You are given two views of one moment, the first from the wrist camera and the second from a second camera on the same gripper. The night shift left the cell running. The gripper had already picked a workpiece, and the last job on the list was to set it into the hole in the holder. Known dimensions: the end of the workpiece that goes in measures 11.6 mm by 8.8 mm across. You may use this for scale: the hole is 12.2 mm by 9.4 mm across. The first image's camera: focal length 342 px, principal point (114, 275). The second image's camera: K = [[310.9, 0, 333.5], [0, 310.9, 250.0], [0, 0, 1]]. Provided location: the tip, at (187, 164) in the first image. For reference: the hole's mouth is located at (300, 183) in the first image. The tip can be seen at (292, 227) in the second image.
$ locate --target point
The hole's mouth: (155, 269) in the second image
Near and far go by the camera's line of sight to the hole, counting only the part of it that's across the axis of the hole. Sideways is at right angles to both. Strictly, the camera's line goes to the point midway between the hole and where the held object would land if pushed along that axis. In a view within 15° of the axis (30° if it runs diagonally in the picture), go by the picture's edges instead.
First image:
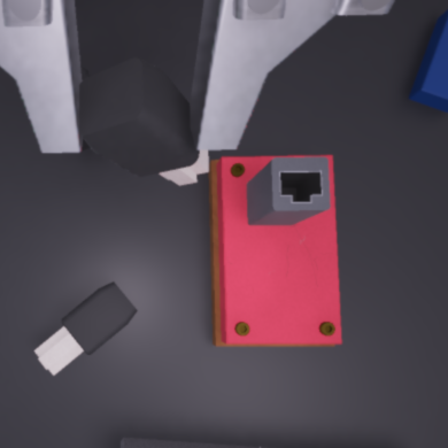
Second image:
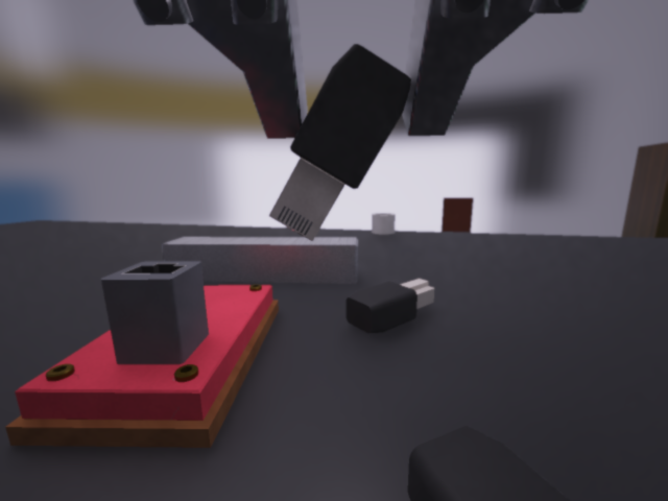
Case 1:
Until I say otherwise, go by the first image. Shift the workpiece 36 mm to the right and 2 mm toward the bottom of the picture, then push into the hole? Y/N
No. Tilt the workpiece's back end 31 degrees to the right, pivoting on its tip. Then make that move, and guide it straight in.

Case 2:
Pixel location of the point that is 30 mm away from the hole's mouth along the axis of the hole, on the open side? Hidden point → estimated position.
(371, 137)

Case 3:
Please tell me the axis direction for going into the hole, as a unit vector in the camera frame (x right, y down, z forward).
[0.03, 0.07, 1.00]

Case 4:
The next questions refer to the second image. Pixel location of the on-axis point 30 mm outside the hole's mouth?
(137, 147)

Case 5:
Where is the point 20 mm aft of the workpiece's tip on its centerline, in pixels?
(334, 151)

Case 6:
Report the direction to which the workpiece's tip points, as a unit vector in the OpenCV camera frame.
[-0.51, 0.84, 0.18]

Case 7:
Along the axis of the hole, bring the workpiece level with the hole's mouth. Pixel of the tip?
(294, 271)

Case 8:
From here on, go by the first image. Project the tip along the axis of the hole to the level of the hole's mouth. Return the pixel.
(181, 178)

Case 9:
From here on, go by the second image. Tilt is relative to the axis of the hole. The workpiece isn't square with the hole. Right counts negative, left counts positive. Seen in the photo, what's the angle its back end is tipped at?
-29°

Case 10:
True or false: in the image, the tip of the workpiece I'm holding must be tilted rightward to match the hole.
True
